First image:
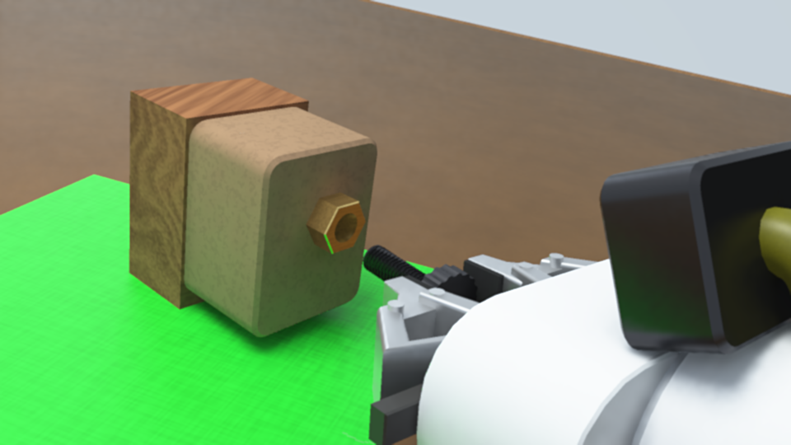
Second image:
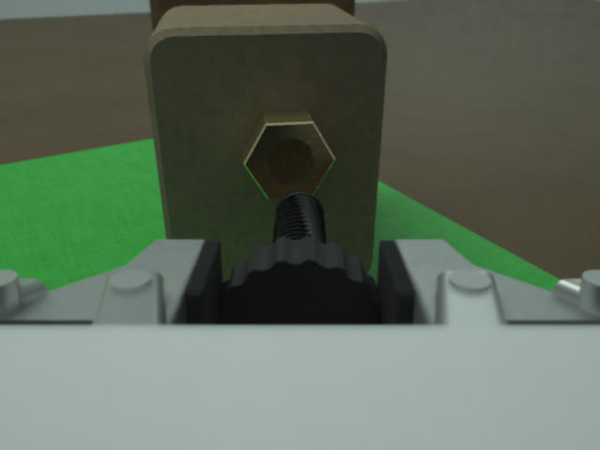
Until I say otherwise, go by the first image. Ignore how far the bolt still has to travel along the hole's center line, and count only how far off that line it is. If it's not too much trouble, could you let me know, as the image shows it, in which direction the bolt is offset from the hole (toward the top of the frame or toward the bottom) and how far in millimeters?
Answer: Toward the bottom of the frame, 4.6 mm
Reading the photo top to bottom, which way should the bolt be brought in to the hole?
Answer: Toward the top
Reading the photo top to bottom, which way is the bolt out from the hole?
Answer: Toward the bottom
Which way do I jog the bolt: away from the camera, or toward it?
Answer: toward
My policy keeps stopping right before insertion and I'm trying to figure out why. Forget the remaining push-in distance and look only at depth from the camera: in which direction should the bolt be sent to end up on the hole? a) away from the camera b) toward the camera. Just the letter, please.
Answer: b
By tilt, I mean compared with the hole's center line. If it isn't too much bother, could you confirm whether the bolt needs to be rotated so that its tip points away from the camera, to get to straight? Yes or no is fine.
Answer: No
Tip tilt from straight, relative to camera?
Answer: 7° away from the camera.
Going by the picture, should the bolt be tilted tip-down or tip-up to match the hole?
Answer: tip-down
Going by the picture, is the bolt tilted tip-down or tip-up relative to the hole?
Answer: tip-up
